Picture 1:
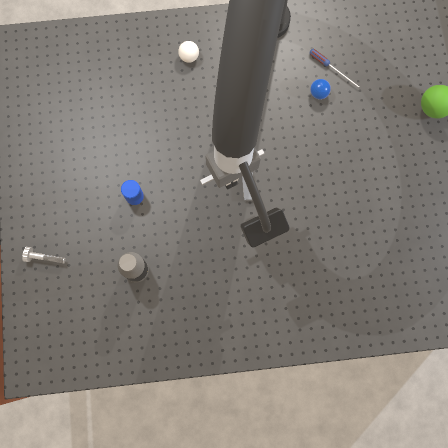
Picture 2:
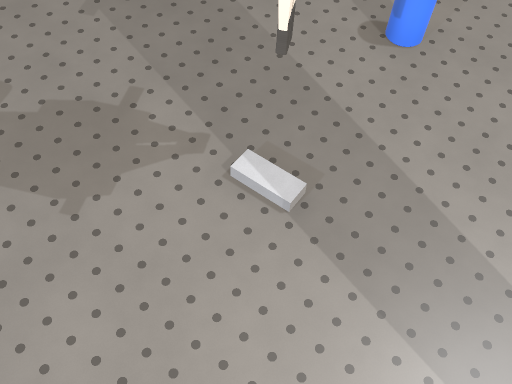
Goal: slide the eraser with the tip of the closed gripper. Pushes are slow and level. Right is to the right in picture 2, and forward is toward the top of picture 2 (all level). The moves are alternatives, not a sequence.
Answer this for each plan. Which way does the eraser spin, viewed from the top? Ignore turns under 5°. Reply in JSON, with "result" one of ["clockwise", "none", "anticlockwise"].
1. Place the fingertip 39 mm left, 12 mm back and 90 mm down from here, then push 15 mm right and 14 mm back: {"result": "none"}
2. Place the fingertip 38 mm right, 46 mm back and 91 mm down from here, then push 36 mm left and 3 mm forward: {"result": "clockwise"}
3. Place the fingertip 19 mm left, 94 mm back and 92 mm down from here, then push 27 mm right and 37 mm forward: {"result": "anticlockwise"}
